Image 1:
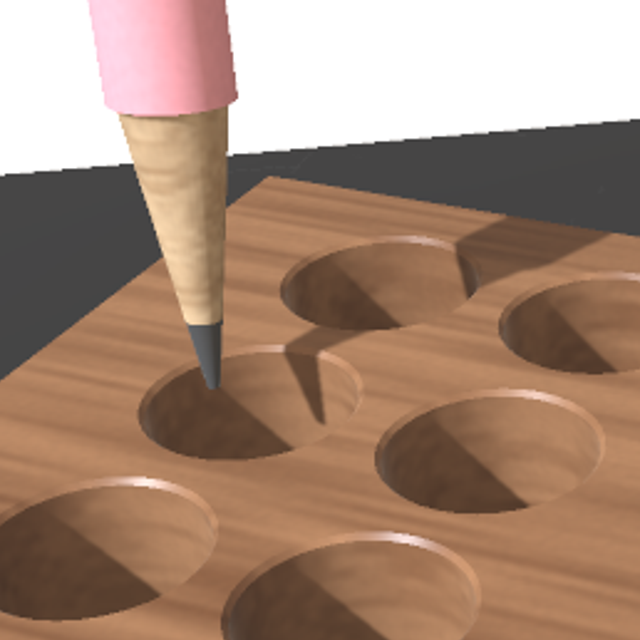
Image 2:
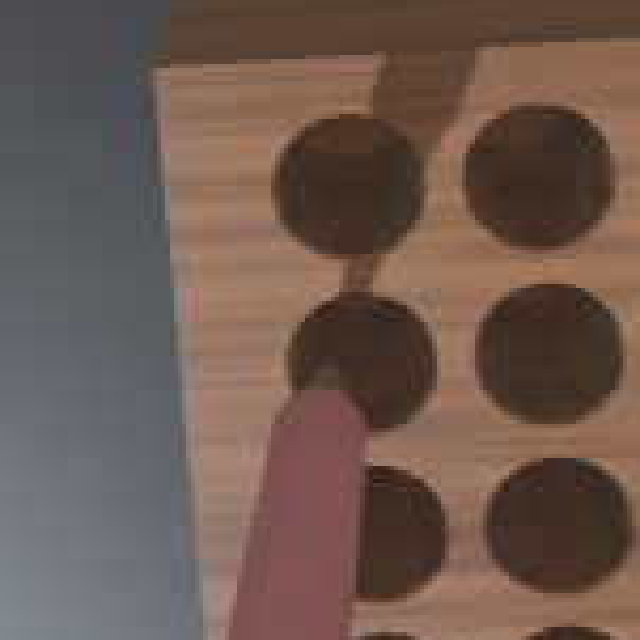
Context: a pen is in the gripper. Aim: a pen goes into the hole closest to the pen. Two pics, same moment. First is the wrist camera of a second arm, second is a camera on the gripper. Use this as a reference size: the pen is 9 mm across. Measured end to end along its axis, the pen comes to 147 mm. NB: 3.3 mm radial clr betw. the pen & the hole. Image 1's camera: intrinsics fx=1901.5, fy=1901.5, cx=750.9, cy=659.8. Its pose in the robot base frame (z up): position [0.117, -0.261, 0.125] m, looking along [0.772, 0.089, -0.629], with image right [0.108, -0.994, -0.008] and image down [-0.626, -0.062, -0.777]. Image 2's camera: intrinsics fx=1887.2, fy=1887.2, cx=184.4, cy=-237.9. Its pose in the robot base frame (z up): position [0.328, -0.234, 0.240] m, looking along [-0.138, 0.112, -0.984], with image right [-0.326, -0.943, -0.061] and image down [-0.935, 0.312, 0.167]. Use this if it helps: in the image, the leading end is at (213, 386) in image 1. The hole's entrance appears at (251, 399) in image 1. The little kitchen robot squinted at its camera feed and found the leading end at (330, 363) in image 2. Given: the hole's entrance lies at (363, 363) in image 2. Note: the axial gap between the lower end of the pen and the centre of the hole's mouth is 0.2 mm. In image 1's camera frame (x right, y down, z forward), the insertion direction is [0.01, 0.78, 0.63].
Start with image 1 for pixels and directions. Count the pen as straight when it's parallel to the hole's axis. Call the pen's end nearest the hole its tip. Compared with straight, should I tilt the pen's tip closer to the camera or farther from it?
Farther from the camera.
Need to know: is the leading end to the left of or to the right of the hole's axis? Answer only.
Left
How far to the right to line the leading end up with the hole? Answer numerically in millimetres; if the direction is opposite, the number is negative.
+2.5
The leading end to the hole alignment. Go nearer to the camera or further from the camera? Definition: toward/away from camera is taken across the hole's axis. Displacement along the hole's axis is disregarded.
Nearer
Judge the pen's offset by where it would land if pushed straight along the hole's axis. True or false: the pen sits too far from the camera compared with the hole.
True
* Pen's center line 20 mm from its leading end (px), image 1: (174, 117)
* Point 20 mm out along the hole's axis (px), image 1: (200, 146)
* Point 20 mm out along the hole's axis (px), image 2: (369, 463)
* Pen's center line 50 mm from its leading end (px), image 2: (300, 565)
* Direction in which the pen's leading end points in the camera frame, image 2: [0.13, -0.01, 0.99]
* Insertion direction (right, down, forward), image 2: [0.06, -0.17, 0.98]
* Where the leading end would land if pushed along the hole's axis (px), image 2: (330, 362)
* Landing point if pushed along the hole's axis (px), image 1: (214, 389)
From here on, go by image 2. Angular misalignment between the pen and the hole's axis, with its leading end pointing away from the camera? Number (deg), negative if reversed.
+9.2
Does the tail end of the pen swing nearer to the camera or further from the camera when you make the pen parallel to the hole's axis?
Further
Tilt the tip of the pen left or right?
Left
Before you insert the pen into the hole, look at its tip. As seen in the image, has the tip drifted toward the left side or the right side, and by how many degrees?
The right side, 3.2 degrees
